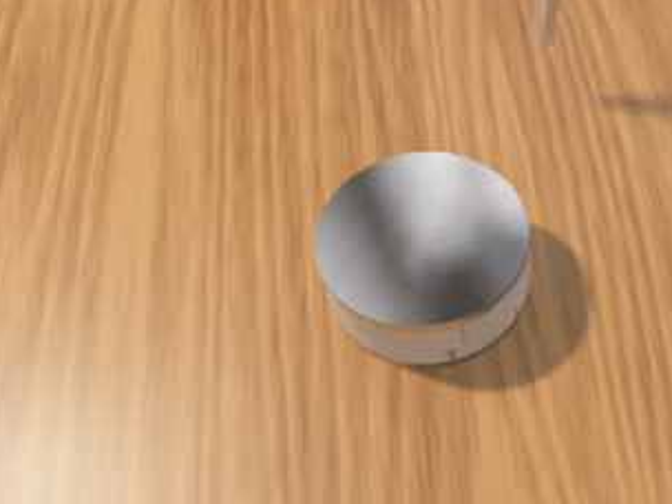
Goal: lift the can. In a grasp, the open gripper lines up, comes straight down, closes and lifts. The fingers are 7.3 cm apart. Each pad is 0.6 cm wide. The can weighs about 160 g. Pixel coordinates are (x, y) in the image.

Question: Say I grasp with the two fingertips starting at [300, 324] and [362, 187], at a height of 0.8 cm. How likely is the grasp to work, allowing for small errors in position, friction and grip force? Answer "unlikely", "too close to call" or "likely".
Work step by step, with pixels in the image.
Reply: Way in: clear.
The fingers overlap it by 2.7 cm from their tips.
They meet a corner or a slope.
That's too steep for friction to hold.
Answer: unlikely
